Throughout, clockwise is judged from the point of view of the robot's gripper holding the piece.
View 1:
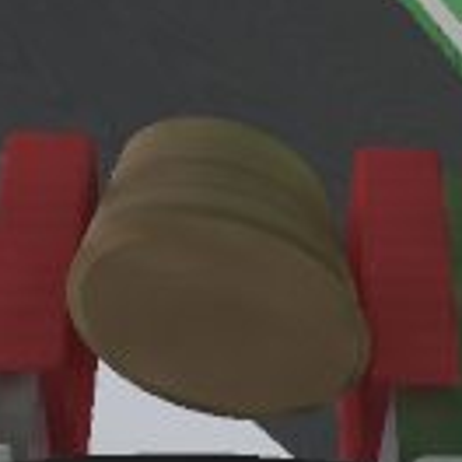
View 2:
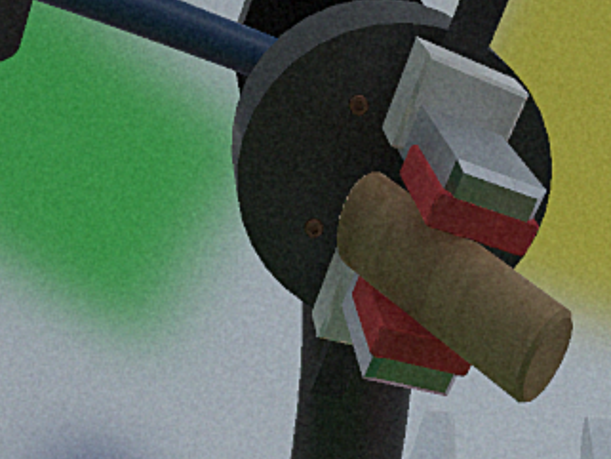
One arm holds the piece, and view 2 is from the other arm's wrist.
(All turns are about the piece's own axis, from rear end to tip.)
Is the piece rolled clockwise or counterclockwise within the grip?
clockwise
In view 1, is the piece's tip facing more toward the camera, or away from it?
away
